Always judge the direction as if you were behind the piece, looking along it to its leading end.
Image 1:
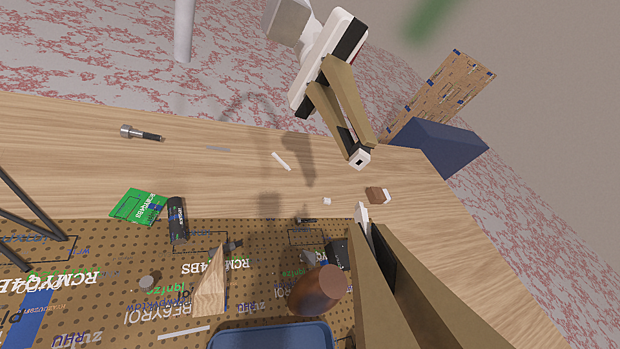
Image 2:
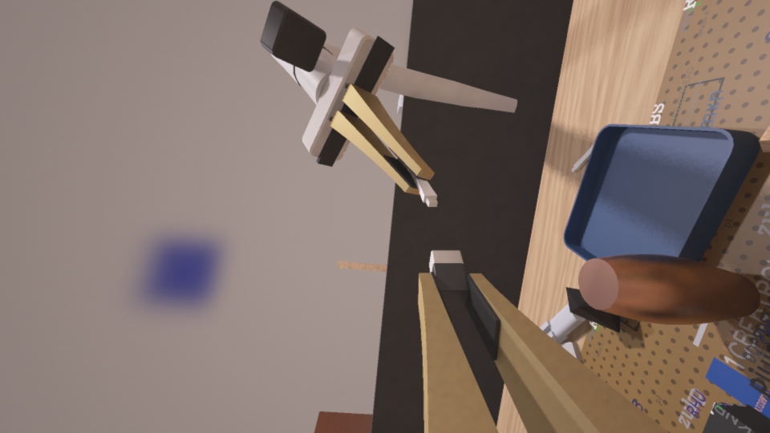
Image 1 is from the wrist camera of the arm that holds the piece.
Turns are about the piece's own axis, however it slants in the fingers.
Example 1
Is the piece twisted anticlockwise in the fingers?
no

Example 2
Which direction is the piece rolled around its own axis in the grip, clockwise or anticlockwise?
clockwise

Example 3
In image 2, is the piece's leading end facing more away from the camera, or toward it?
toward
